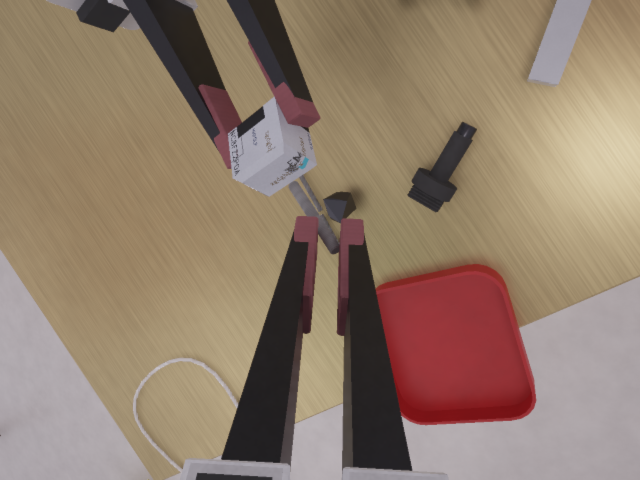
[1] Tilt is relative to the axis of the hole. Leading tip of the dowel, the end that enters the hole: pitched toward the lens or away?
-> Away

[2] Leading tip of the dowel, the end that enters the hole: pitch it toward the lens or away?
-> Toward the lens

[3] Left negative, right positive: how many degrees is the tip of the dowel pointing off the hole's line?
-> -17°

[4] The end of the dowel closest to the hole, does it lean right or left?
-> It leans left.

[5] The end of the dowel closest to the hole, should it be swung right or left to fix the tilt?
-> It should be swung right.

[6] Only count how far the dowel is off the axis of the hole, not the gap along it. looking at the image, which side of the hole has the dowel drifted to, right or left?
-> left

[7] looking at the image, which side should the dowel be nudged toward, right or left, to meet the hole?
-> right

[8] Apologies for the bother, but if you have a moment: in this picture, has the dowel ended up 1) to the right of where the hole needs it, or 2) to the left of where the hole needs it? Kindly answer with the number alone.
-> 2
